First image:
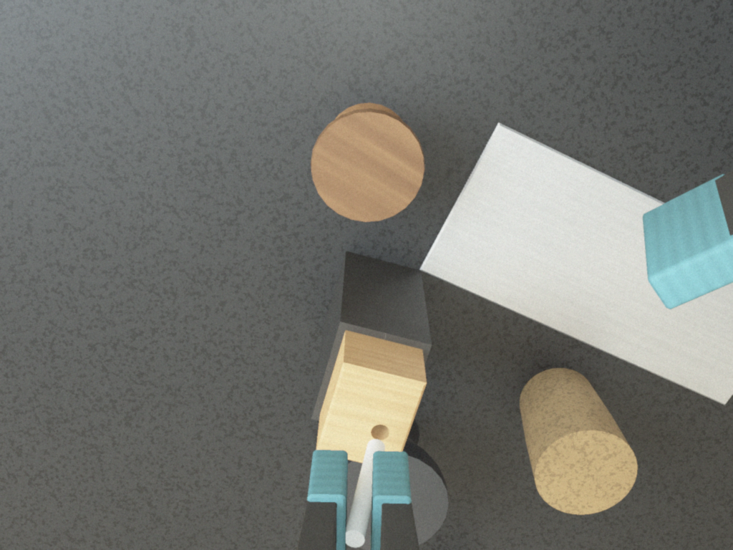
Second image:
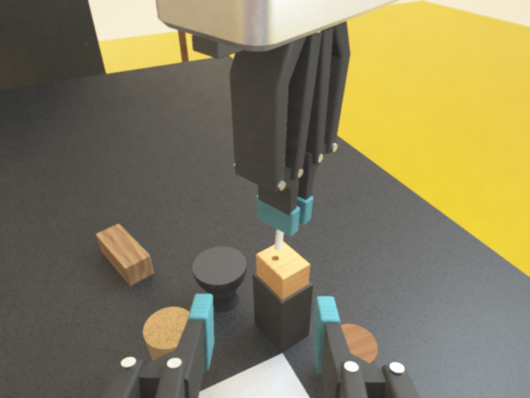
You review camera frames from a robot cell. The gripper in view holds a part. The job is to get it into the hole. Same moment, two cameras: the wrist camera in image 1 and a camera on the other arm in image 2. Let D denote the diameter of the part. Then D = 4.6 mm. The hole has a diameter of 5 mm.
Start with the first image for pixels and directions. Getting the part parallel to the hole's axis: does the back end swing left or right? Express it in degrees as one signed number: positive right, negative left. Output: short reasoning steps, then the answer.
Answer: Tip at (376, 446)
30 mm back along its center line: (357, 524)
If it were straight, that would be at (377, 526)
The difference has a component of 19.4 px left
At about 4.51 px/mm, that's 19.4 / 4.51 = 4.3 mm
Its back end leans asin(4.3 / 30) = 8° that way, so its tip points right
Final answer: 8
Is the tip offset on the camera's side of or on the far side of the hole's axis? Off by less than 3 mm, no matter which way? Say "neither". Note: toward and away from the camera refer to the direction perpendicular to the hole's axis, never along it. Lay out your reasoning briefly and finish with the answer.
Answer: The first image: tip at (376, 446), hole at (380, 432)
The second image: tip at (278, 248), hole at (275, 258)
Let g be the gap along the axis, d the offset away from the first image's camera, and s the offset to the right in the first image
s ≈ -1.1 mm
In the first image it looks 3.6 mm out along the axis: 0.56 g + 0.83 d = 3.6
In the second image it looks 1.7 mm across the axis (right is positive): -0.81 d - 0.58 s = 1.7
Solving: g = 8.4 mm, d = -1.3 mm
Final answer: neither
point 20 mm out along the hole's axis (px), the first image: (381, 479)
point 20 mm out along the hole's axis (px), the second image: (275, 234)
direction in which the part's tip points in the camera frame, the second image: [-0.08, 0.86, 0.50]
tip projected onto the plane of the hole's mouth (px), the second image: (277, 258)
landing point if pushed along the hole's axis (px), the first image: (376, 428)
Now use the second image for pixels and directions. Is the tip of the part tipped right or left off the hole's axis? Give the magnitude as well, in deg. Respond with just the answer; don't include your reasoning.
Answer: 5° left
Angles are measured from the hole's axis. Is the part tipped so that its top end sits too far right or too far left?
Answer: right
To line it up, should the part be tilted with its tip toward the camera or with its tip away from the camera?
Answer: Tilt it 6° with its tip away from the camera.
